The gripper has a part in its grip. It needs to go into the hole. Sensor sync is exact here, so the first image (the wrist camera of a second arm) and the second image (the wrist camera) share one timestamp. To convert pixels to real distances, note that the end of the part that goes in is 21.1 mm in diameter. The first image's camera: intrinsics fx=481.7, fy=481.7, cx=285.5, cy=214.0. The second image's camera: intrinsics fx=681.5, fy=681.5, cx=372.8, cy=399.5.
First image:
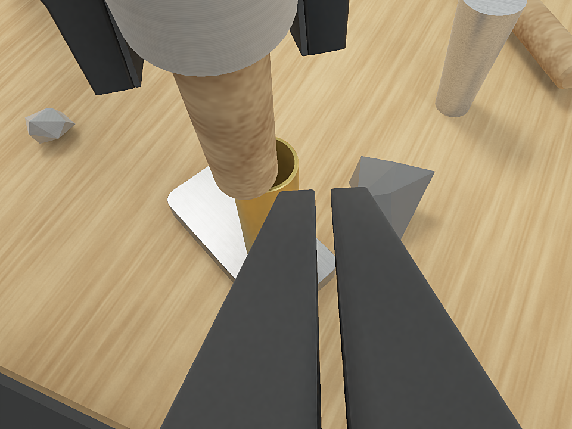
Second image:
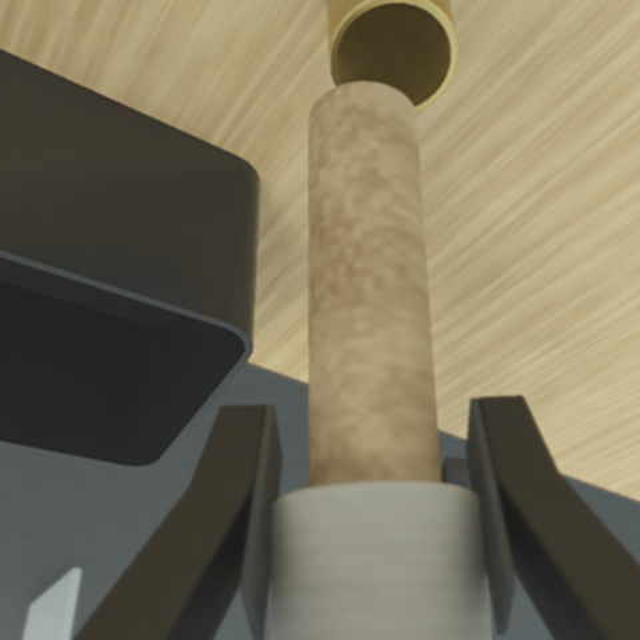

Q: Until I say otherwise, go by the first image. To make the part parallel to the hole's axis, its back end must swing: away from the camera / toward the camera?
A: Away
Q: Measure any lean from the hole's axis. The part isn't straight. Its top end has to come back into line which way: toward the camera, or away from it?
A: away
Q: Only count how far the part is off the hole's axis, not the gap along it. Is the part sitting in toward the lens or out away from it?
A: in
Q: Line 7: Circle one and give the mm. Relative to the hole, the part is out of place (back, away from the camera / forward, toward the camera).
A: Forward, toward the camera, 7 mm
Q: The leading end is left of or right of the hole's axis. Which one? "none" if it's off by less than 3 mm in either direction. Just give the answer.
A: Left
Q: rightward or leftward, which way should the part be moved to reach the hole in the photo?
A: rightward
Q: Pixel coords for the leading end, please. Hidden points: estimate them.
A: (245, 172)
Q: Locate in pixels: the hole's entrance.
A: (263, 162)
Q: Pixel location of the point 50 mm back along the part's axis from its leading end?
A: (226, 84)
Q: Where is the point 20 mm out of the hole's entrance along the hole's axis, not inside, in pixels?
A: (258, 124)
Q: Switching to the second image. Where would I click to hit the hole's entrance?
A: (393, 61)
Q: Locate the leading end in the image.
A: (362, 115)
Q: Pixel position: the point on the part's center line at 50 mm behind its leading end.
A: (370, 351)
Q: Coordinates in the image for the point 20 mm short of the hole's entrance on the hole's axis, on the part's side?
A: (401, 129)
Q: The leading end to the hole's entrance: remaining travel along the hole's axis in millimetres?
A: 6 mm
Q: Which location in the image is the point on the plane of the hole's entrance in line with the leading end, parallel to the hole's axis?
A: (360, 96)
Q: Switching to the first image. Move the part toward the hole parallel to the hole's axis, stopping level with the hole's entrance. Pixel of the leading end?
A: (247, 182)
